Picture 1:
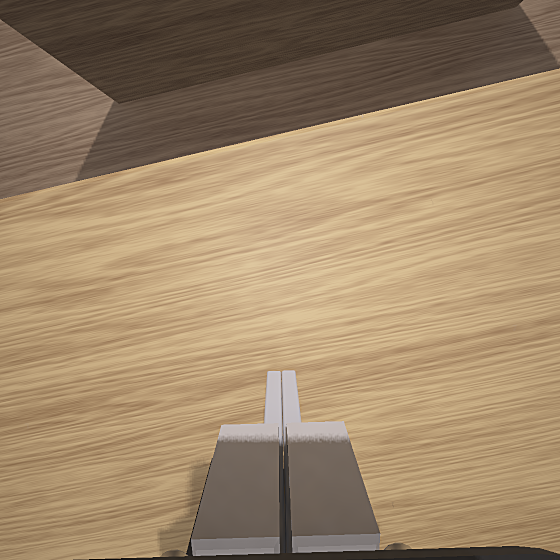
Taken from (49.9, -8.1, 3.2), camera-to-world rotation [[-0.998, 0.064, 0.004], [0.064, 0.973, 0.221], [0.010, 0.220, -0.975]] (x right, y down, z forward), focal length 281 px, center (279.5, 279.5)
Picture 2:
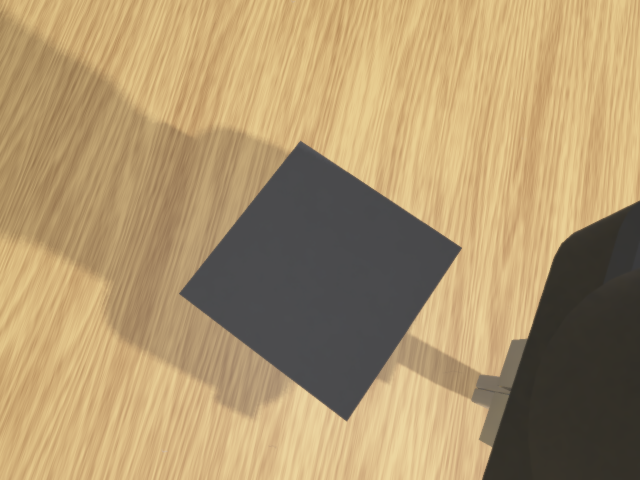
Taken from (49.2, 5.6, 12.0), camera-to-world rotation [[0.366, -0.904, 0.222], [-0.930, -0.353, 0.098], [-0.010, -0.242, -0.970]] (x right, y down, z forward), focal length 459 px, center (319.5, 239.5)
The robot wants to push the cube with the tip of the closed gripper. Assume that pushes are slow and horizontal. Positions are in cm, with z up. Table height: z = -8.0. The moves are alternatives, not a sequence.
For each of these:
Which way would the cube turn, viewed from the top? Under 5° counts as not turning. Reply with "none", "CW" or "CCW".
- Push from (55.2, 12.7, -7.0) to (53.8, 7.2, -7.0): CW
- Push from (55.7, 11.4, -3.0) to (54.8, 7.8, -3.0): CW
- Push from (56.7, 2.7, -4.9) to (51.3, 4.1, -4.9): CW
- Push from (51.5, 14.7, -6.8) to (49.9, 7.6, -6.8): CCW
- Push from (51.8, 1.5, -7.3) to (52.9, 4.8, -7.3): CCW
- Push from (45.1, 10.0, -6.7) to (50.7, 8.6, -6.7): CW
